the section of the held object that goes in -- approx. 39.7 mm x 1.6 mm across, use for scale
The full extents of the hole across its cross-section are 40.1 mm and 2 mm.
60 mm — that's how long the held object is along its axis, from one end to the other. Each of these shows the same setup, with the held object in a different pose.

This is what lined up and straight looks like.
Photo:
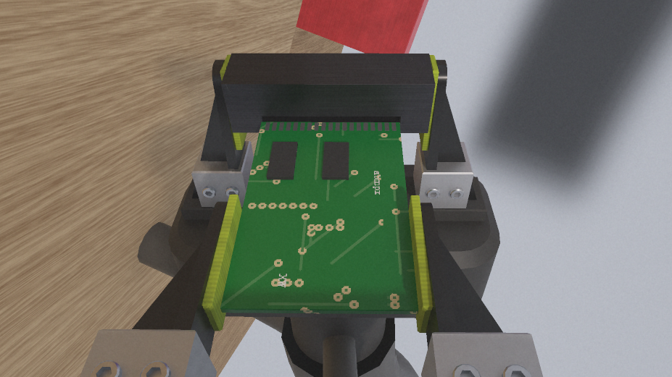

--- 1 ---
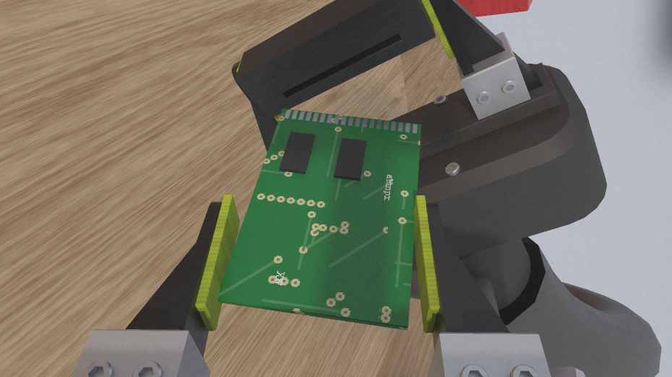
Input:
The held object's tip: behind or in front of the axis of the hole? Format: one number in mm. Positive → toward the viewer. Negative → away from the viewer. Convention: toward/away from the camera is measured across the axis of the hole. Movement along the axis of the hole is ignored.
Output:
-6.3

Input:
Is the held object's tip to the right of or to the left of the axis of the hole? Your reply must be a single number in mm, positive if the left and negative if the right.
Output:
-4.0

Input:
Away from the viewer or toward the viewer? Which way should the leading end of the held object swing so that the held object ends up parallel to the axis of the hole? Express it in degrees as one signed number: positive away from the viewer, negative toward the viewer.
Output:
4.6

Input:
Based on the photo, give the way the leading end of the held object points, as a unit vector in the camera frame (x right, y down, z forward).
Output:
[0.14, -0.76, 0.63]

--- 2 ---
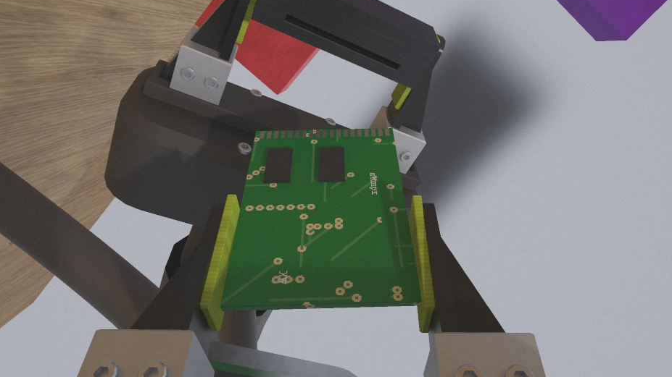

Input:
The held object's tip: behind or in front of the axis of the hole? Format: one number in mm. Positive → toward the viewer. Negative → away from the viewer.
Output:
-13.3

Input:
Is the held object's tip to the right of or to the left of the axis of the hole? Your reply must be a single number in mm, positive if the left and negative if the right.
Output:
6.5

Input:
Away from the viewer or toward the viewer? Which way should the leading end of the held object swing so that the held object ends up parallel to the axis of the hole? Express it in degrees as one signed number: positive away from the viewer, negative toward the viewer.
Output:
0.0

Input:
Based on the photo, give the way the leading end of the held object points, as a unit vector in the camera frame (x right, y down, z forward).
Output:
[-0.03, -0.66, 0.75]

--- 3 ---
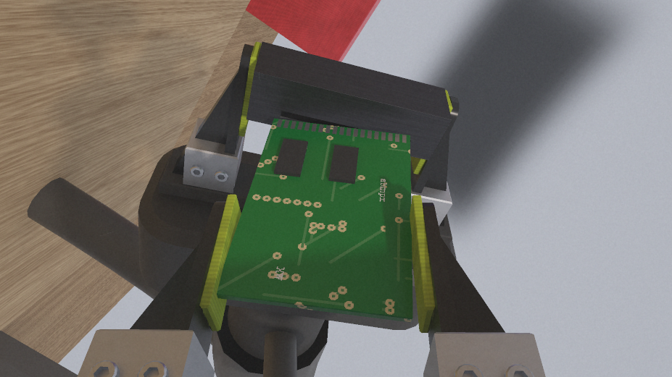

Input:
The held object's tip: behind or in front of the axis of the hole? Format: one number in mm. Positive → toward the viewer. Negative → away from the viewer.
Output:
3.6

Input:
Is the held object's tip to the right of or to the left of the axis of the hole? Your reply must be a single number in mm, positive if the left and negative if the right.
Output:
1.4

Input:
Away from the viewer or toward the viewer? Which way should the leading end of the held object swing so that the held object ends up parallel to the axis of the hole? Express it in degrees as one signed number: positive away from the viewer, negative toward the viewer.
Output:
-2.6

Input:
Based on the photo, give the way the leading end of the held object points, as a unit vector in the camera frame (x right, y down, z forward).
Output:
[0.09, -0.69, 0.72]

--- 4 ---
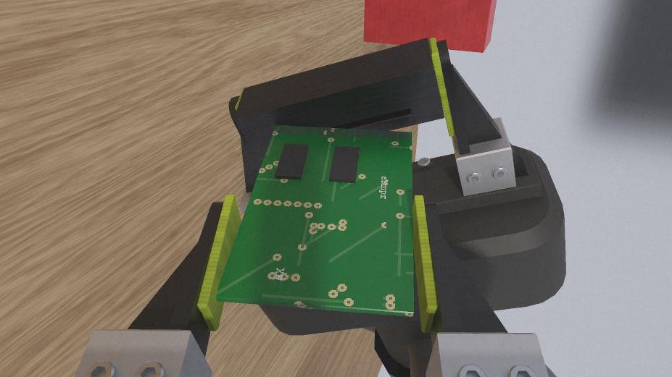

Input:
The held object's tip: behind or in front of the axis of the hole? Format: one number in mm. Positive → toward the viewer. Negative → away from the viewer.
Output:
0.1

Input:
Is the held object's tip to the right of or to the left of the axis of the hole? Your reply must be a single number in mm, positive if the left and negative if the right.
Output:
0.1

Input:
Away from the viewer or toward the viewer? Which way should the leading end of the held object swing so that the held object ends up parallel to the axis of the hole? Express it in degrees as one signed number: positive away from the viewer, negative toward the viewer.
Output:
-2.6

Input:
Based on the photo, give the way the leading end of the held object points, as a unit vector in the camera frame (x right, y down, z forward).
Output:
[0.09, -0.67, 0.73]

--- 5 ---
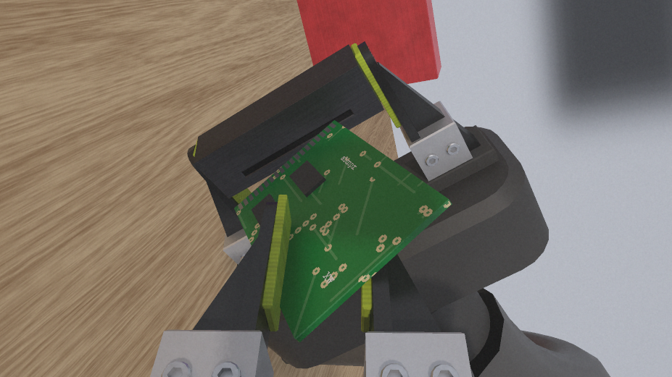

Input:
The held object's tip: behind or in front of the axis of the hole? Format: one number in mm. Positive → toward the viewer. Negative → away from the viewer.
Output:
-1.6

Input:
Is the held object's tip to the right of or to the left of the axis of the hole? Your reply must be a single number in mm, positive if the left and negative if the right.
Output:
3.8

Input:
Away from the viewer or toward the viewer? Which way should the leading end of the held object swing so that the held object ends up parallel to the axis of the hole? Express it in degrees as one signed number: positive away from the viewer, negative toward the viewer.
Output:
-12.8

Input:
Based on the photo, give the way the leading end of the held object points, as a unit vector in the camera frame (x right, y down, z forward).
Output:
[-0.39, -0.37, 0.84]

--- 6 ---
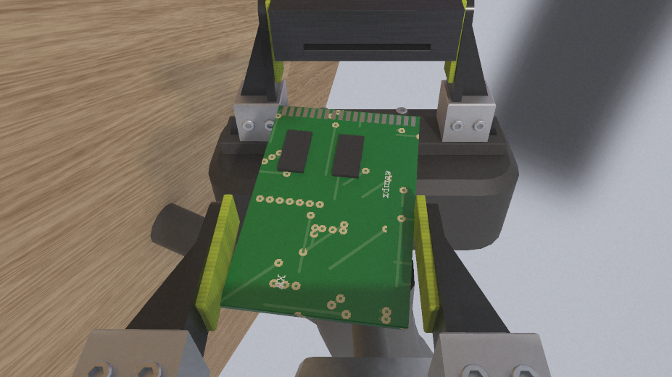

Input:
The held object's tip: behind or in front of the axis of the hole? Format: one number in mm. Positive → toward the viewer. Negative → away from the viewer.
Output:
-4.0

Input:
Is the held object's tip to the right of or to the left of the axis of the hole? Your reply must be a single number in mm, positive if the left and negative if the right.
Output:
5.4

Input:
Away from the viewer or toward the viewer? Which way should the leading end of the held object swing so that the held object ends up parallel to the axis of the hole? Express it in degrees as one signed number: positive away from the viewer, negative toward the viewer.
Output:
7.6

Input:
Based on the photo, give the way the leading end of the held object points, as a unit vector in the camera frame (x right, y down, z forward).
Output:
[0.13, -0.80, 0.58]

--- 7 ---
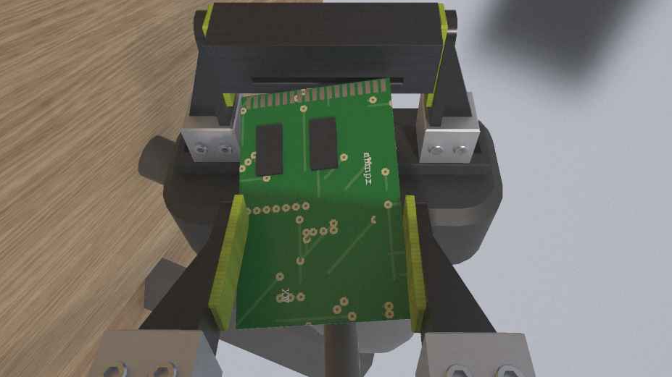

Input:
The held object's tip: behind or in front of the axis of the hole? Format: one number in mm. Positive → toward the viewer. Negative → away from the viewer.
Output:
-0.4

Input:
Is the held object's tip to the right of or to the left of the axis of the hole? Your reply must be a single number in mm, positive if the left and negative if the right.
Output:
3.2

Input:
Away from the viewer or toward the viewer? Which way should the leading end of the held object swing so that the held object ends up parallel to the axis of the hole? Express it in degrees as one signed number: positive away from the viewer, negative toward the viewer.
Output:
12.0

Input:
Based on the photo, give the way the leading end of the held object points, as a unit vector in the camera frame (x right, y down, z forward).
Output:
[-0.05, -0.94, 0.32]
